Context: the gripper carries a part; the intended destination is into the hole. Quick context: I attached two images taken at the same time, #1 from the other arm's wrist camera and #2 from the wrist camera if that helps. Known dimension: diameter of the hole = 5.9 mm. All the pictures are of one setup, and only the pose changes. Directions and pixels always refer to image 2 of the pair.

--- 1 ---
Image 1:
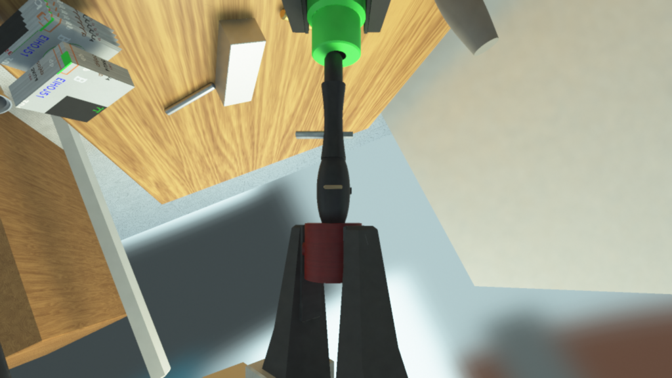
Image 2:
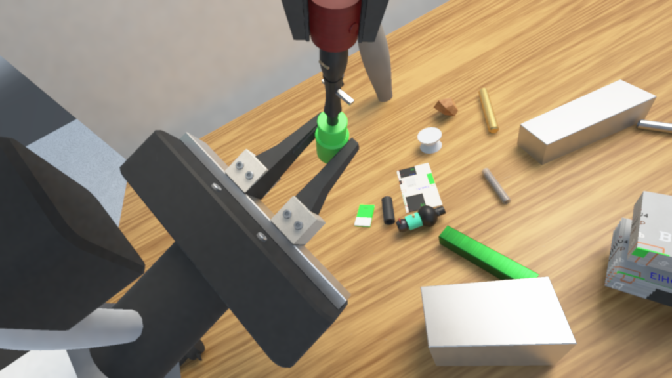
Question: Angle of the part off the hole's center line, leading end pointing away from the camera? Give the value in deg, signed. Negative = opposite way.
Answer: 0
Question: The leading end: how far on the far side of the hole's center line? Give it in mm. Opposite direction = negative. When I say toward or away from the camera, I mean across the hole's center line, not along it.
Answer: -1
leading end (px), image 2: (332, 122)

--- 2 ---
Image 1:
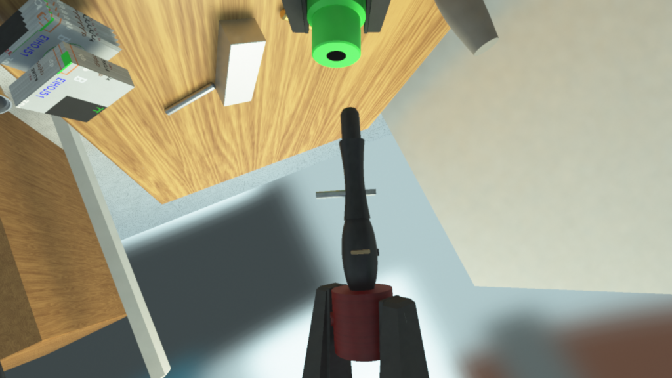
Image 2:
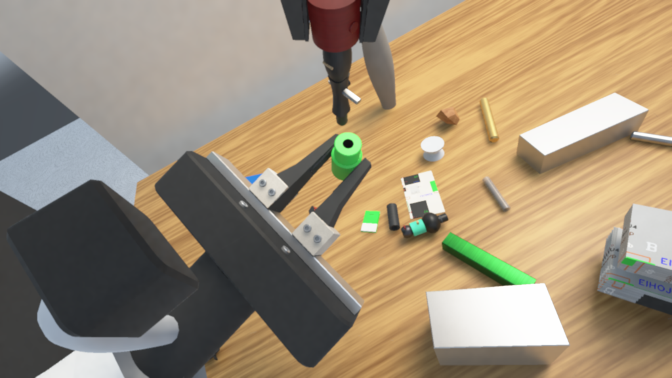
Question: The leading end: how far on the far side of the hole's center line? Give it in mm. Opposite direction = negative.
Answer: 1
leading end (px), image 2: (342, 122)

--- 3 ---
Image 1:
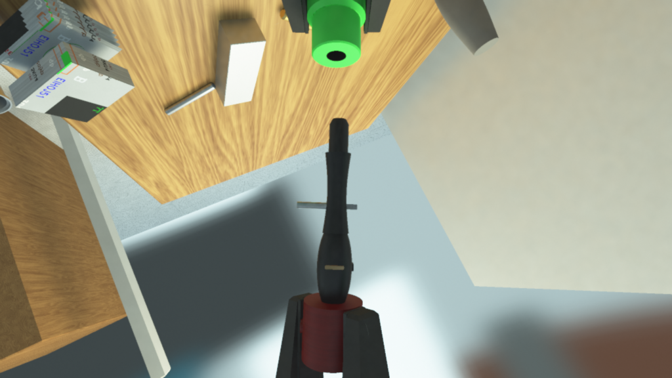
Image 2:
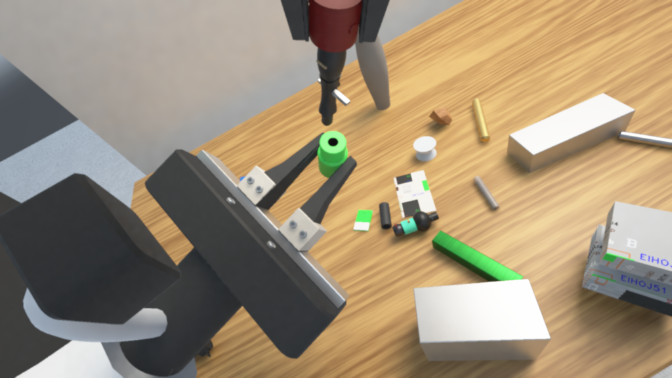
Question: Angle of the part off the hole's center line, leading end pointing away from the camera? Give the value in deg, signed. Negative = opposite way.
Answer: 0
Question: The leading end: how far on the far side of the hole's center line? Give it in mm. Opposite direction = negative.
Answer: -2
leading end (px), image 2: (326, 122)

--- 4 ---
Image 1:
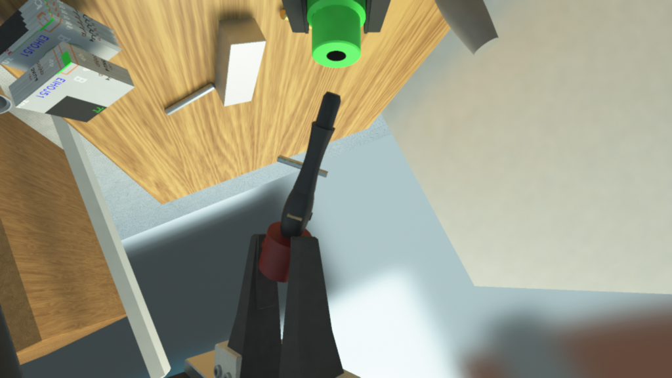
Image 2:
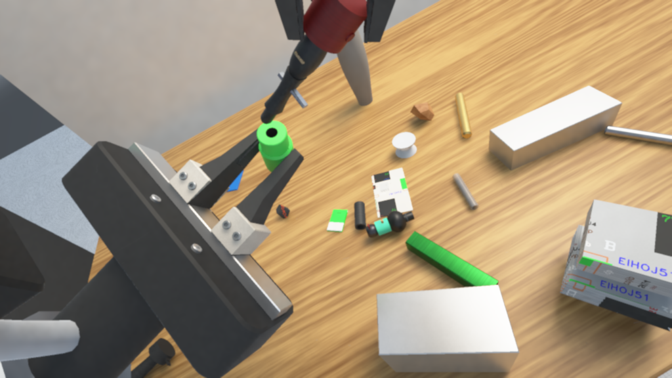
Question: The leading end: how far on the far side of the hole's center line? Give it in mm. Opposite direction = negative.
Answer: -1
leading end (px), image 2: (265, 120)

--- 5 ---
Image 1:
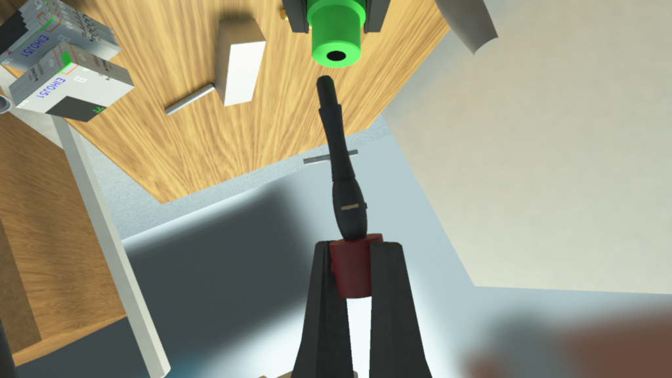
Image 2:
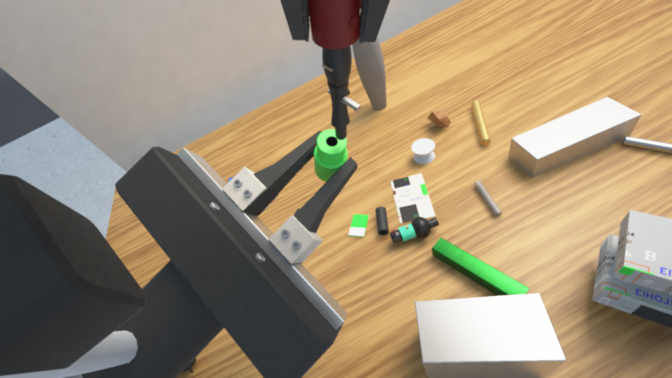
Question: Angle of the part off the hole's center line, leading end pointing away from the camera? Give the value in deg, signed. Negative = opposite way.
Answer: -9
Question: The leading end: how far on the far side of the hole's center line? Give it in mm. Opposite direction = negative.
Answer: -1
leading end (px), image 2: (341, 137)

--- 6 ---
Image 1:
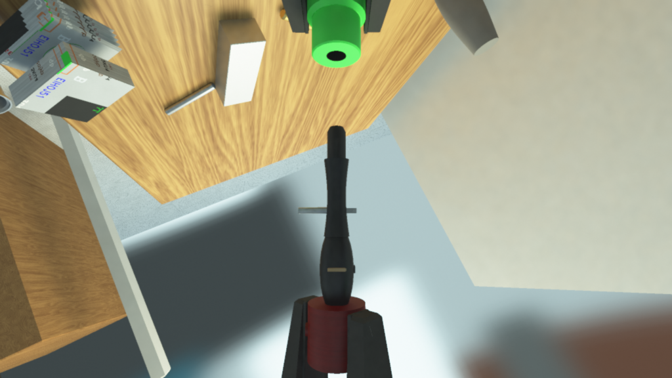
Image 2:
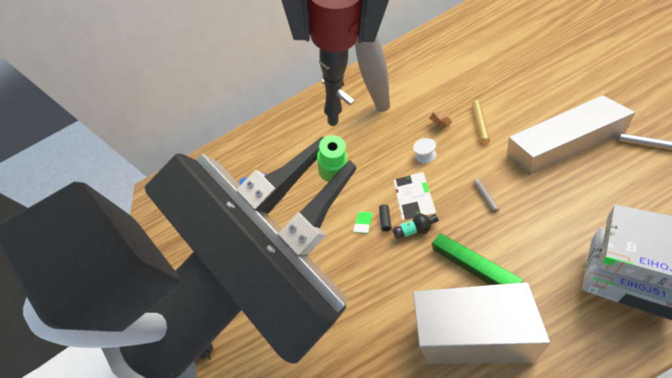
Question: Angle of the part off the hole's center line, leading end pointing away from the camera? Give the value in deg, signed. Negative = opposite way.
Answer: 0
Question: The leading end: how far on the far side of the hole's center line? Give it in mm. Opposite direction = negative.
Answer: 0
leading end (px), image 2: (332, 122)
